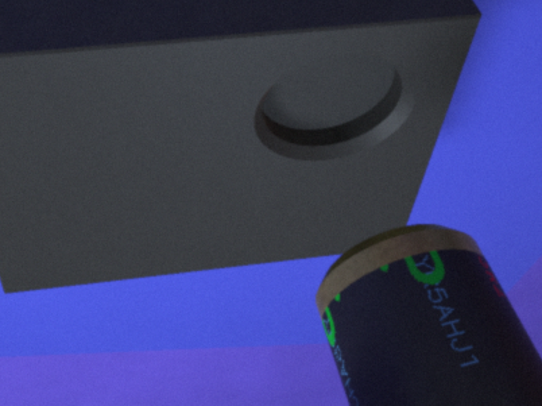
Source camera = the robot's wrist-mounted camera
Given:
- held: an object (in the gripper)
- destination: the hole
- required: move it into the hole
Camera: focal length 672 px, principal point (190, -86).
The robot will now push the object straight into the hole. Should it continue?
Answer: Not yet. Tilt the object's tail end 4° left, pivoting on its leading end. Shift the object 3.1 mm farther from the camera. Then slide it straight in.
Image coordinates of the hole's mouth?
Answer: (335, 110)
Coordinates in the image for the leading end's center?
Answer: (391, 264)
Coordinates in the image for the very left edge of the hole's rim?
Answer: (267, 132)
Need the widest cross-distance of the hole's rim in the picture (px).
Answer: 145 px
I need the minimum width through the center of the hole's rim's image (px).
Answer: 87 px
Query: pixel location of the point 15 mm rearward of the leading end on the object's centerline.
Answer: (441, 377)
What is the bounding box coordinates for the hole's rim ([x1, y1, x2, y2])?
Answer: [264, 60, 405, 154]
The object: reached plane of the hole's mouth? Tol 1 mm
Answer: no
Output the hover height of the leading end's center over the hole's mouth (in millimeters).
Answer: 30.3 mm
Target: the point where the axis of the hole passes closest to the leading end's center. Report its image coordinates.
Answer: (393, 273)
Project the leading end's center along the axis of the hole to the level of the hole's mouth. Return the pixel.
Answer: (332, 100)
